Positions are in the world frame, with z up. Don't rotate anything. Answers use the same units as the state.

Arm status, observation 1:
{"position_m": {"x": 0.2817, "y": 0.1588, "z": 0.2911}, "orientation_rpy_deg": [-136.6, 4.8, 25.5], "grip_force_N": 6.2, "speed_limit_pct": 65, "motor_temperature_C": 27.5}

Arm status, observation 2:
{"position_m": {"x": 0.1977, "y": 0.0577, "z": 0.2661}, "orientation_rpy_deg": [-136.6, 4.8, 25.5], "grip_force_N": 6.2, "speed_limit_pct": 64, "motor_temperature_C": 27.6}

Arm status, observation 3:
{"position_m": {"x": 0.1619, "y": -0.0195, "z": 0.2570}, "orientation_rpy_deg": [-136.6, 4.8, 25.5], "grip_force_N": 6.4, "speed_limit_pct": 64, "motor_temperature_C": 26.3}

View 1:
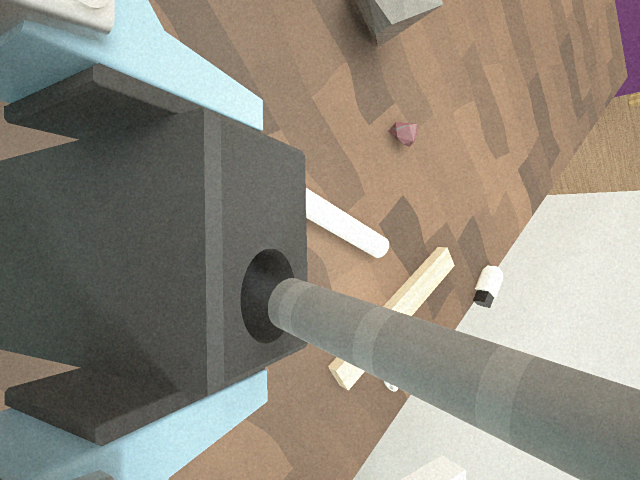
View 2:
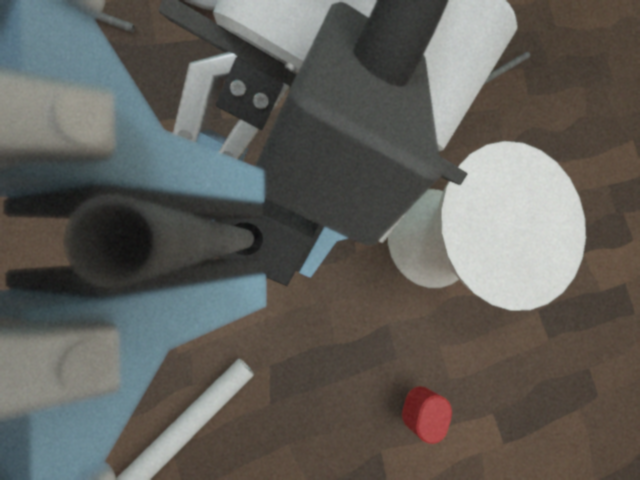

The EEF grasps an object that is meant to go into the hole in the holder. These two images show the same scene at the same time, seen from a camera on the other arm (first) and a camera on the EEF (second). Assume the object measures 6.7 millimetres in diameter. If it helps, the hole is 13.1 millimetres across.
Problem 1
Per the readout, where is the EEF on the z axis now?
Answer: 0.2570 m
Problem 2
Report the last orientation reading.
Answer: [-136.6, 4.8, 25.5]
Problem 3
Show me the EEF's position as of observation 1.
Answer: {"x": 0.2817, "y": 0.1588, "z": 0.2911}
